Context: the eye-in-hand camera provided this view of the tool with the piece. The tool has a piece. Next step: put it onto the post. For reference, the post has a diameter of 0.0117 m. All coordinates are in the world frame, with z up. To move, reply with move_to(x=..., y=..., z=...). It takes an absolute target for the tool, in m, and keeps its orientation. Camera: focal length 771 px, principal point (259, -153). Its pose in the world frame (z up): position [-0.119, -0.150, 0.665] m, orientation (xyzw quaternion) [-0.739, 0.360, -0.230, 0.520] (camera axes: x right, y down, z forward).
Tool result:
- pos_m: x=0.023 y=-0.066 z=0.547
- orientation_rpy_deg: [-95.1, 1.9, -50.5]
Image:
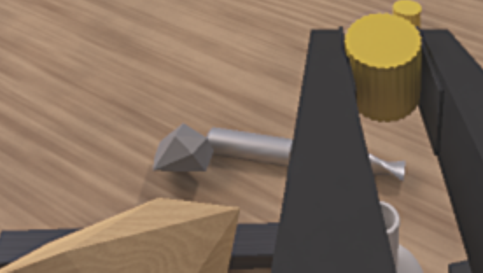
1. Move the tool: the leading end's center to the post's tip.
move_to(x=0.025, y=-0.064, z=0.505)
